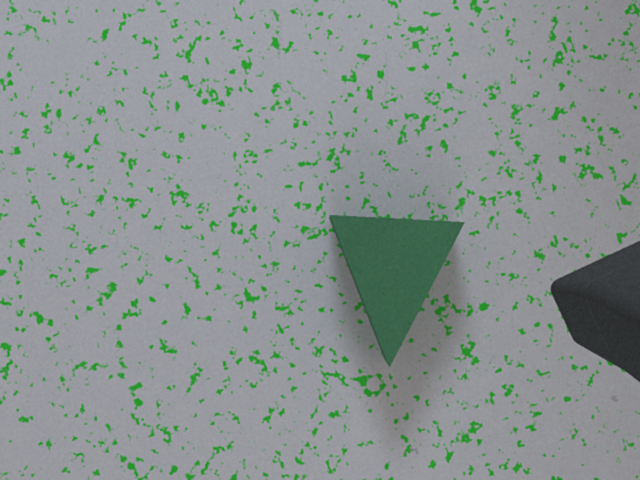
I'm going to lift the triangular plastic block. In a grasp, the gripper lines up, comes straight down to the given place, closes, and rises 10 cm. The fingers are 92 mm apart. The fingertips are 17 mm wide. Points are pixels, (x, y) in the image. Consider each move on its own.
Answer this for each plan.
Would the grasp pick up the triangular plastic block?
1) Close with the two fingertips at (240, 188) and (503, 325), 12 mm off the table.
Yes.
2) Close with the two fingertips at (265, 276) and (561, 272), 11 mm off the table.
Yes.
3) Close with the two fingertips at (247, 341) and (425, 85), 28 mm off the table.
No.
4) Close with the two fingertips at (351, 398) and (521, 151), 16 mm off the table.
Yes.
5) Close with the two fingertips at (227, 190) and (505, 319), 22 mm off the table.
Yes.
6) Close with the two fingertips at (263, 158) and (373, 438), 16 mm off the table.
No.
